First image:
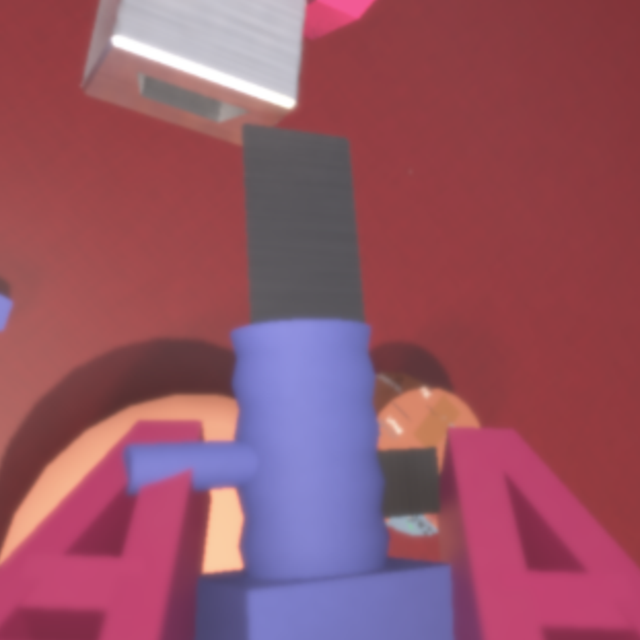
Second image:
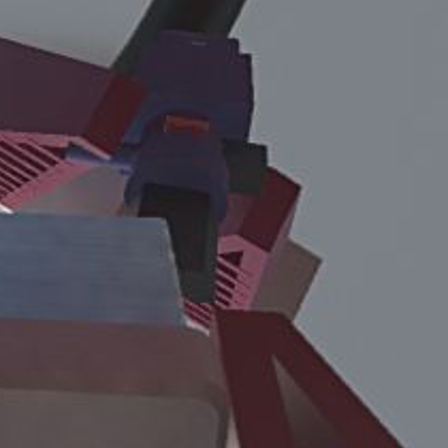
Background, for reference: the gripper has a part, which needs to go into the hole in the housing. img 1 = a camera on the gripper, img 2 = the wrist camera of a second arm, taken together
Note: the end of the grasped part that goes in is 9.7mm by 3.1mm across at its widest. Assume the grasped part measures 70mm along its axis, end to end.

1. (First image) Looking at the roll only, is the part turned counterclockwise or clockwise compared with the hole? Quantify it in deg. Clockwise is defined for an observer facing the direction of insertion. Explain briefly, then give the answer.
Across its tip, its midline runs from (239, 130) to (335, 143)
Matched to the hole, that would run from (240, 129) to (333, 145)
So it's rolled about 4° counterclockwise
Final answer: Counterclockwise, 4°

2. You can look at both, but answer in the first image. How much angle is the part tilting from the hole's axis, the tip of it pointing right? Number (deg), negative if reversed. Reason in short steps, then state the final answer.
Tip at (288, 137)
30 mm back along its center line: (313, 522)
If it were straight, that would be at (252, 521)
The difference has a component of 64.9 px right
At about 14.21 px/mm, that's 64.9 / 14.21 = 4.6 mm
Its rear end leans asin(4.6 / 30) = 9° that way, so its tip points left
Final answer: -9

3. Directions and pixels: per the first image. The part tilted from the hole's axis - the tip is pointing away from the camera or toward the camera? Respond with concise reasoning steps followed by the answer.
If it were straight, the part would be seen about 61° from end-on
It's seen about 66° from end-on
Its rear end leans 66 - 61 = 5° away from the camera, so its tip points toward the camera
Final answer: Toward
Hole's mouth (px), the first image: (188, 101)
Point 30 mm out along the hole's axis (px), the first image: (129, 480)
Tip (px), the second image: (163, 280)
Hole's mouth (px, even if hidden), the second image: (72, 260)
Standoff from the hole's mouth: 1.9 mm
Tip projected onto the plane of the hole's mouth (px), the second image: (165, 291)
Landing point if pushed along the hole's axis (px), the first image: (290, 118)
